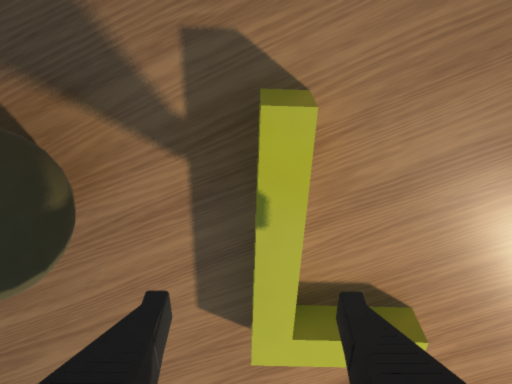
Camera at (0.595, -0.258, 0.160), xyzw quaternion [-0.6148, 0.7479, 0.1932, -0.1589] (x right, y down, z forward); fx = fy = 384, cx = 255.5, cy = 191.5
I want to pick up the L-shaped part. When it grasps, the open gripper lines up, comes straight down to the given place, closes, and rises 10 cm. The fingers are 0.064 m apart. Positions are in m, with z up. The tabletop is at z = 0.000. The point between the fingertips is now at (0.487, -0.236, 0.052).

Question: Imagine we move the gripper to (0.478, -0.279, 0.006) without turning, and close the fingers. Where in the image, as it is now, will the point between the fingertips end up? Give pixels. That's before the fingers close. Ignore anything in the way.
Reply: (344, 237)

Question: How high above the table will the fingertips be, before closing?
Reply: 0.006 m

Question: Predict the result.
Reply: A finger hits the L-shaped part on the way in.

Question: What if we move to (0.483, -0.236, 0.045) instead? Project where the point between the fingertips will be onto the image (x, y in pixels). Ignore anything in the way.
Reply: (256, 300)

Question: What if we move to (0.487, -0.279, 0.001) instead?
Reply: (340, 215)

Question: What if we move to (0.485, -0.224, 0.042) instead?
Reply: (227, 297)

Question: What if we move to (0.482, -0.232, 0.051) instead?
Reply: (245, 315)

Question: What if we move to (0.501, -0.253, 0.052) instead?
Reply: (290, 271)
